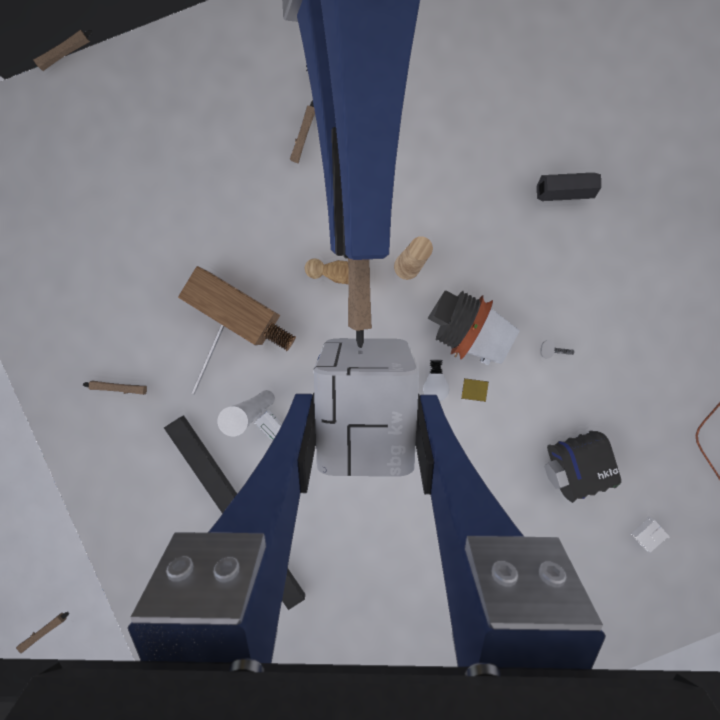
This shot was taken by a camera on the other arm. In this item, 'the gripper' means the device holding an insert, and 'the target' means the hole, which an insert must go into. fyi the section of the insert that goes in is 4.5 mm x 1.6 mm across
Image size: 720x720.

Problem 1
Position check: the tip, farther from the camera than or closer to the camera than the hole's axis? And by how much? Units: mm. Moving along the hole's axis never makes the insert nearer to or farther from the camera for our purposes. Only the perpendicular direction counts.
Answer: Closer, 2 mm

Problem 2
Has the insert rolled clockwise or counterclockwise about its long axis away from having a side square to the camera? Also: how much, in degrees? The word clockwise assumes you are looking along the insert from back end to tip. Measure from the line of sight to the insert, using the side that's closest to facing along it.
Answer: Unclear from this view: somewhere between 18 degrees counterclockwise and 53 degrees counterclockwise. I'd look again from closer, or from another side.

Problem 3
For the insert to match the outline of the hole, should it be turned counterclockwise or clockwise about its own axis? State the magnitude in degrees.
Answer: Can't tell exactly from this view: probably between 53 degrees clockwise and 17 degrees clockwise. I'd look again from closer, or from another side.

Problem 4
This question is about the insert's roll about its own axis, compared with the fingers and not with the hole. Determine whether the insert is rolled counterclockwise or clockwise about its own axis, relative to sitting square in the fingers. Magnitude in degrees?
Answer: Can't tell exactly from this view: probably between 12 degrees clockwise and 23 degrees counterclockwise. I'd look again from closer, or from another side.

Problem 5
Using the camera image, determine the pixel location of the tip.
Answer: [359, 347]

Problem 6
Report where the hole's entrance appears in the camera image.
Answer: [359, 352]

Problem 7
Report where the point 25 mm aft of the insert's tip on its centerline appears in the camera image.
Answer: [358, 273]

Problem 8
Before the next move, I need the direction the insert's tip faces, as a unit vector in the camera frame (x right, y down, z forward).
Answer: [0.01, 0.94, 0.33]

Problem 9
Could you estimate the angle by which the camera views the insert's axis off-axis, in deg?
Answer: 72 degrees

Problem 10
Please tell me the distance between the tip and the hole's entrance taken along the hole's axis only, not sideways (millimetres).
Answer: 2 mm

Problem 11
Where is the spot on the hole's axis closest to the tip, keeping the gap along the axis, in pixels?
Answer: [359, 345]

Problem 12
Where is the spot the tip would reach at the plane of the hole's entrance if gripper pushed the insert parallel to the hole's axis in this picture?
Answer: [359, 353]
